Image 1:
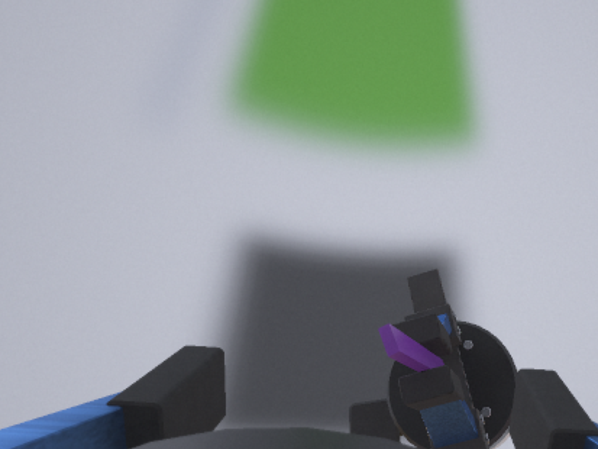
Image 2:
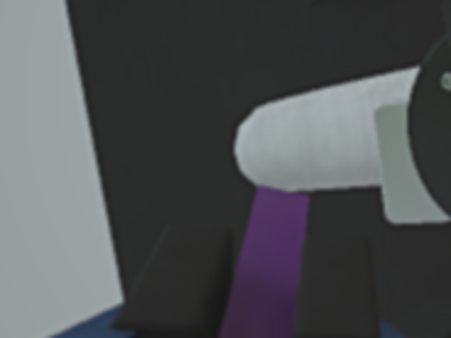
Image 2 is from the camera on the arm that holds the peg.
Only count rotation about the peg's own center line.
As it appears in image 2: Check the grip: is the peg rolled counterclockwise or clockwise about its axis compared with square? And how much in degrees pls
clockwise, 10°
